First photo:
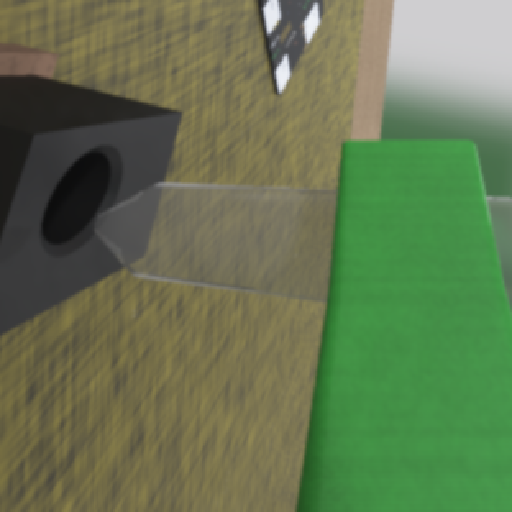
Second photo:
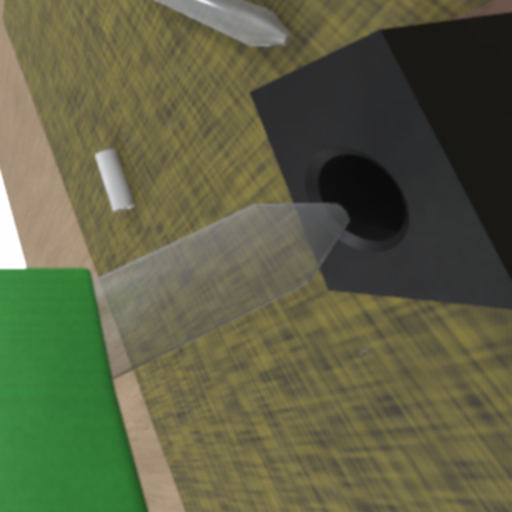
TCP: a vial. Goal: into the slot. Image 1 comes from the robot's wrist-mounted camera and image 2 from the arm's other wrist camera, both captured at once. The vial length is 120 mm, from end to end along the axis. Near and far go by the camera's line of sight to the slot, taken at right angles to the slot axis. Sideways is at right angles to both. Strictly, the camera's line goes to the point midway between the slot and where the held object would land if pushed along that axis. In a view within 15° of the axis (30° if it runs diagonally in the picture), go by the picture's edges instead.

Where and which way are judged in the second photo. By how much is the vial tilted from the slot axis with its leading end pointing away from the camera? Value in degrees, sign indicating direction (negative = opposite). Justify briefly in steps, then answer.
If it were straight, the vial would be seen about 44° from end-on
It's seen about 59° from end-on
Its rear end leans 59 - 44 = 15° further from the camera, so its leading end points nearer to the camera
=> -15
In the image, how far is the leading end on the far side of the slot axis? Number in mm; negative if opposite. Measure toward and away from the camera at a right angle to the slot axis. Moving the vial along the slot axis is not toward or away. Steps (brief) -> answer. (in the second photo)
The second photo: leading end at (340, 213), slot at (351, 198)
The first photo: leading end at (102, 223), slot at (85, 198)
Let g be the gap along the axis, d the offset away from the second photo's camera, and s the offset downward in the second photo
s ≈ 2.4 mm
In the second photo it looks 3.3 mm out along the axis: 0.67 g + 0.74 d - 0.01 s = 3.3
In the first photo it looks 6.0 mm out along the axis: 0.82 g - 0.28 d - 0.5 s = 6.0
Solving: g = 7.9 mm, d = -2.6 mm
=> -2.6
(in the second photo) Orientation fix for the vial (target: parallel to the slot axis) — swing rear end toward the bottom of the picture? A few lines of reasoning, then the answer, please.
Leading end at (340, 213)
50 mm back along its center line: (138, 309)
If it were straight, that would be at (139, 264)
The difference has a component of 47.2 px toward the bottom of the picture
At about 5.57 px/mm, that's 47.2 / 5.57 = 8.5 mm
Its rear end leans asin(8.5 / 50) = 10° that way, so its leading end points toward the top of the picture
=> No
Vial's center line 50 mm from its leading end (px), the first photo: (288, 239)
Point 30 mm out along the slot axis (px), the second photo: (244, 225)
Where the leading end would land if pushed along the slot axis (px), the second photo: (366, 206)
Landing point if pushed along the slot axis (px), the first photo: (75, 214)
